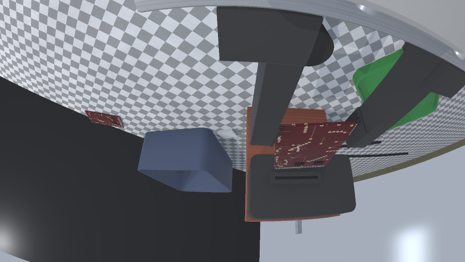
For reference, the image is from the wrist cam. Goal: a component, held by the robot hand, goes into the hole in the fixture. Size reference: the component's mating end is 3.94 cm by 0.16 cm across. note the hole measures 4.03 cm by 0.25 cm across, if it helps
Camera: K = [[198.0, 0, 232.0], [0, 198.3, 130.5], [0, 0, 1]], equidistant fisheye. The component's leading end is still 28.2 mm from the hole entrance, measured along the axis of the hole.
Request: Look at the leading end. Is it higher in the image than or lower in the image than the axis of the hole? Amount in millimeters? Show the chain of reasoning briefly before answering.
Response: Leading end at (300, 167), hole at (297, 177)
Gap along the axis ≈ 28.2 mm
Pushed straight in, it lands at (290, 176)
Its miss has a component of 1.2 px toward the top of the picture
Scale that way ≈ 1.08 px/mm
Offset = 1.2 / 1.08 = 1.1 mm
So: higher, 1.1 mm

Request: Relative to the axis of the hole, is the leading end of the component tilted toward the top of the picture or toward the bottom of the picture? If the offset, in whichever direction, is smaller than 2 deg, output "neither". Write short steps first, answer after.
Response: Leading end at (300, 167)
50 mm back along its center line: (311, 140)
If it were straight, that would be at (326, 139)
The difference has a component of 0.7 px toward the bottom of the picture
At about 1.74 px/mm, that's 0.7 / 1.74 = 0.4 mm
Its tail end leans asin(0.4 / 50) = 0° that way
So: neither

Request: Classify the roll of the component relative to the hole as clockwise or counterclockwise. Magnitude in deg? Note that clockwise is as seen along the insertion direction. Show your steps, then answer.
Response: Across its leading end, its midline runs from (274, 168) to (324, 165)
Matched to the hole, that would run from (274, 168) to (324, 165)
So it's rolled about 0°
So: 0 deg
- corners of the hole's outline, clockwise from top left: (275, 176), (317, 175), (318, 178), (275, 178)
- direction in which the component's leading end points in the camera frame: [0.19, 0.45, 0.88]
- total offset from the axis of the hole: 6.4 mm
